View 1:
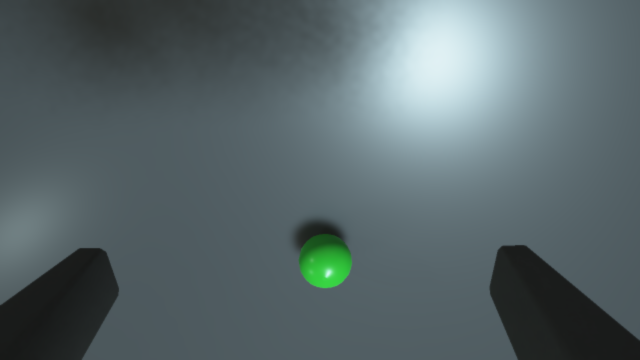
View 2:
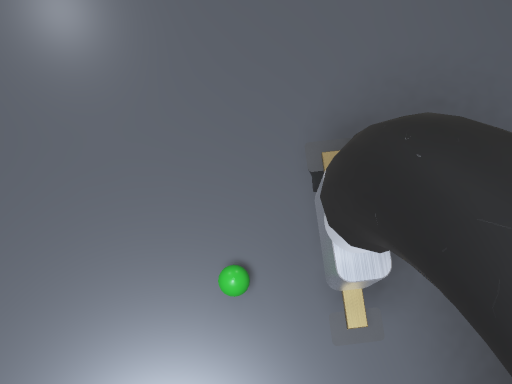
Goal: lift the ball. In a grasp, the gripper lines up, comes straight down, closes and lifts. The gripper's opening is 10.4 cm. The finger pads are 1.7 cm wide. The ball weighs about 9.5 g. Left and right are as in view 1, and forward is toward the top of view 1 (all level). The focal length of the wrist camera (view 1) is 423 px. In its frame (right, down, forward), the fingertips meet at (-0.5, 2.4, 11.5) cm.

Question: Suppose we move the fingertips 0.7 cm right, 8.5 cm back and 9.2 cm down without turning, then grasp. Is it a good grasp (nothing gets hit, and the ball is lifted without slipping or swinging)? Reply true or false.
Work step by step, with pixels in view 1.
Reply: Open fingertips: (235, 276) and (420, 275)
Their height above the table: 2.9 cm
Way in: clear.
The fingers overlap it by 0.2 cm from their tips.
They meet a corner or a slope.
That's too steep for friction to hold.
Answer: false

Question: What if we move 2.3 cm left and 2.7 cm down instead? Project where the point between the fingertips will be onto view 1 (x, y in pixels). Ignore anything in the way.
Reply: (234, 213)

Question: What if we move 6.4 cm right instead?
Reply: (537, 273)

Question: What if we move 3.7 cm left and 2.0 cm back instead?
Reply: (178, 318)

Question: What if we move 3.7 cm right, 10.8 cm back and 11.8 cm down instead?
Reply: (374, 276)

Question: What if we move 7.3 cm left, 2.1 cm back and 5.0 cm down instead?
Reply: (129, 223)

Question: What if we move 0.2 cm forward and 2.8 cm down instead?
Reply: (305, 206)
